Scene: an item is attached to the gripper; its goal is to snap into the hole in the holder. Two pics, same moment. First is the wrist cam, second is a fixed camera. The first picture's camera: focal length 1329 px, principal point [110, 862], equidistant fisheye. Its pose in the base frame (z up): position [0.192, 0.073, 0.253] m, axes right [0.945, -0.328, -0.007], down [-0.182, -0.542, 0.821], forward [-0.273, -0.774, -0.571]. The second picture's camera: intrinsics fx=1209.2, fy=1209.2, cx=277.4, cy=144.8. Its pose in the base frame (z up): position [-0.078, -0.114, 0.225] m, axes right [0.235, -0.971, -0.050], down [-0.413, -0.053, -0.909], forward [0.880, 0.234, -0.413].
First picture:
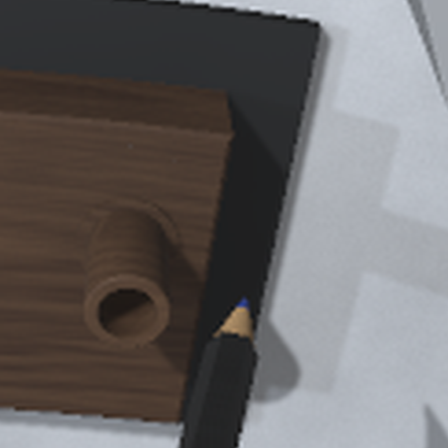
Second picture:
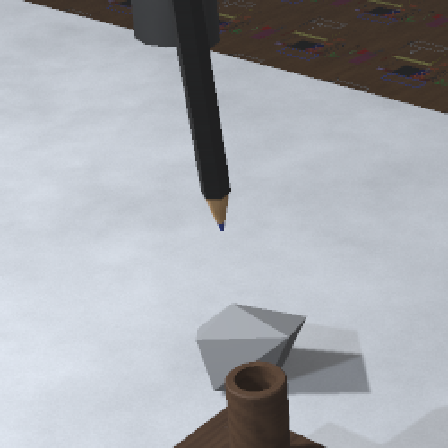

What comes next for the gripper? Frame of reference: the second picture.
Tilt the item's rear end 3° to the right and 12° further from the camera, pivoting on its leading end. Move the item 5 mm to the right and 25 mm nearer to the camera. Then push it straight in.

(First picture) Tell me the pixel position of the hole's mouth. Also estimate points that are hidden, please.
[127, 313]

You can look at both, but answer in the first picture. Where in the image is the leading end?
[245, 300]

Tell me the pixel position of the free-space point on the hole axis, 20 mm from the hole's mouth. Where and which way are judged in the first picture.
[127, 378]

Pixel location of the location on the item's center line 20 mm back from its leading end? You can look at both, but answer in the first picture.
[224, 382]

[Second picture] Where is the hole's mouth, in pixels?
[255, 378]

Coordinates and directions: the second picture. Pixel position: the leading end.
[222, 230]

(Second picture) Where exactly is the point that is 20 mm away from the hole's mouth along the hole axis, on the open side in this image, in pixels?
[250, 307]

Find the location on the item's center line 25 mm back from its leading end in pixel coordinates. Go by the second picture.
[209, 151]

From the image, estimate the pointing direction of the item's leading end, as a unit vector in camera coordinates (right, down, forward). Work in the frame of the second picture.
[0.09, 0.80, 0.60]

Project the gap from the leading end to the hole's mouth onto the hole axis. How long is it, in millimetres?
27 mm

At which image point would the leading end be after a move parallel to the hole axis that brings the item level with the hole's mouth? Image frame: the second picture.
[229, 323]

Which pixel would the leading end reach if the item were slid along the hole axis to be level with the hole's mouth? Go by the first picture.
[233, 216]

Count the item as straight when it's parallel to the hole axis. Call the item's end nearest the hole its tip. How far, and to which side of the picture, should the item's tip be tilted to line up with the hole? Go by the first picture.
12° to the left

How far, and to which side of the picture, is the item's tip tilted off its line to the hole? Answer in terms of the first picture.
12° to the right

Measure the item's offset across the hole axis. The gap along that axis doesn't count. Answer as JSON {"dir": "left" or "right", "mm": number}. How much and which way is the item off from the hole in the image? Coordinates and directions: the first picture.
{"dir": "right", "mm": 19}

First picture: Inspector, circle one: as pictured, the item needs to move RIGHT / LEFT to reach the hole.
Left

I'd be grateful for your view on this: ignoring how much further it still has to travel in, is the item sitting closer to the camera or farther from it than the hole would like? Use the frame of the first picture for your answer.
closer
